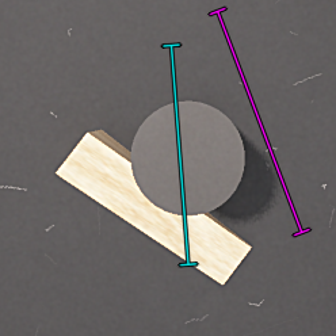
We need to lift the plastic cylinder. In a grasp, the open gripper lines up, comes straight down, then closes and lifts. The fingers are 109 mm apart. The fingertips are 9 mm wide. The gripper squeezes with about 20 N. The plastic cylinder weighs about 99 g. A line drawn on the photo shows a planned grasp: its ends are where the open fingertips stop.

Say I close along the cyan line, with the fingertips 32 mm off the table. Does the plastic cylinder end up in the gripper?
Yes
